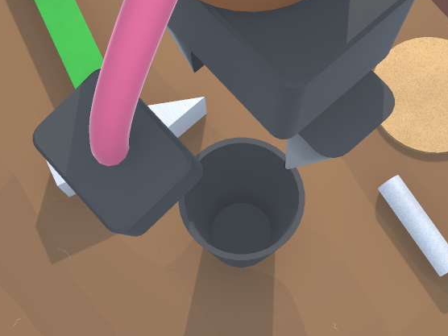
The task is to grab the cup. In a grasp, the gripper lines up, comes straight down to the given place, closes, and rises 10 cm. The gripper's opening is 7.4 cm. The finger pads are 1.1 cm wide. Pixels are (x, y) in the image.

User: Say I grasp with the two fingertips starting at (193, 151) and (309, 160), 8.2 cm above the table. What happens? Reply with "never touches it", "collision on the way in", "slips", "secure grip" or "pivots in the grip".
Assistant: slips
